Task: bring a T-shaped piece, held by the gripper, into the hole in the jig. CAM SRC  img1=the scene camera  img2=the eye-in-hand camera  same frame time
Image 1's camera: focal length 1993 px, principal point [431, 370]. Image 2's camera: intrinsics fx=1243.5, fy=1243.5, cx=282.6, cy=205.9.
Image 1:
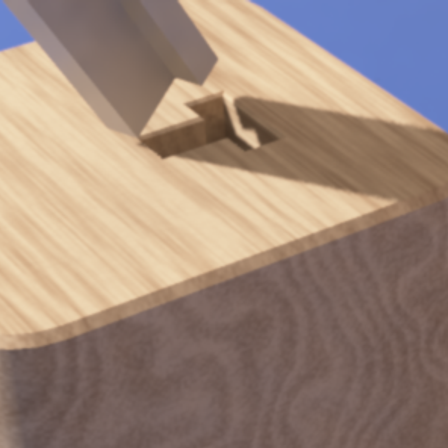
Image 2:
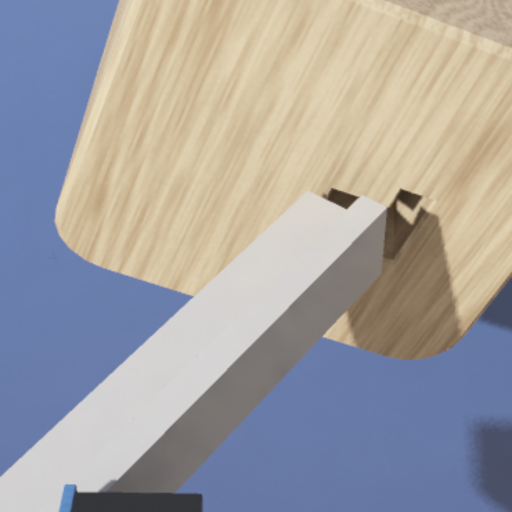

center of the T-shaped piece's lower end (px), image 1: [150, 89]
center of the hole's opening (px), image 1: [202, 130]
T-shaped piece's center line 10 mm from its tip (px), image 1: [112, 40]
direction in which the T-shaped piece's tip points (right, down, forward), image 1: [0.31, 0.44, 0.84]
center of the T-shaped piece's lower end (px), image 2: [345, 222]
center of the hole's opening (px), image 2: [369, 218]
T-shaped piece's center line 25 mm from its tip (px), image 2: [234, 331]
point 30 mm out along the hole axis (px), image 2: [362, 384]
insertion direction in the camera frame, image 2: [0.08, -0.69, 0.72]
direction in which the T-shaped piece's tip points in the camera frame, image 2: [0.59, -0.55, 0.59]
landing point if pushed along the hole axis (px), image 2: [347, 193]
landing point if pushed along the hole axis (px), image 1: [154, 131]
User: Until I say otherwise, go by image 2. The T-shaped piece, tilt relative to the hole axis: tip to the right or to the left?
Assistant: right
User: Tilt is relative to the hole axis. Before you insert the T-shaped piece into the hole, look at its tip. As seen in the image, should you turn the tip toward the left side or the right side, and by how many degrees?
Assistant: The left side, 32 degrees
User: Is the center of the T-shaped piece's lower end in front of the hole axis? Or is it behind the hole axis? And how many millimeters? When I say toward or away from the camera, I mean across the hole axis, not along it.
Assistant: in front, 4.7 mm
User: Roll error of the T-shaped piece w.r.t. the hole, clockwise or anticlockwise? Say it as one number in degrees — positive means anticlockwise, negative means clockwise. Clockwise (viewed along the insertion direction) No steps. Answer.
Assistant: +21
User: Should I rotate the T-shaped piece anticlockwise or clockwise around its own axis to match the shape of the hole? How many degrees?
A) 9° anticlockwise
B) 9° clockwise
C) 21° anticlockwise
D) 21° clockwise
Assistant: D
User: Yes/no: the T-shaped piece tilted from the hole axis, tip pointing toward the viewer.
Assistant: no
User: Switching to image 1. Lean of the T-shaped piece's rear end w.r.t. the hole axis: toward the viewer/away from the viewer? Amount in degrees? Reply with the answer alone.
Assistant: toward, 24°
